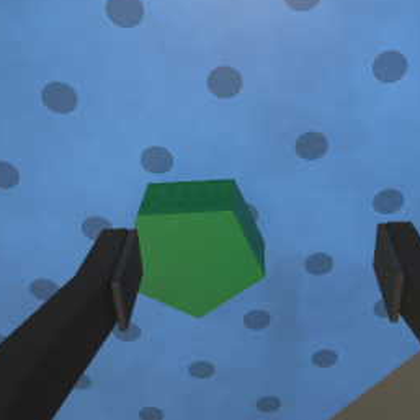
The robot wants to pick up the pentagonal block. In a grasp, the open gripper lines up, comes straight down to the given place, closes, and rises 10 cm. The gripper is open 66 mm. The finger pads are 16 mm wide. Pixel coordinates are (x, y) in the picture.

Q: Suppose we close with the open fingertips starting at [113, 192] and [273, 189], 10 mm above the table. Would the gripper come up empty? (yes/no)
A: no
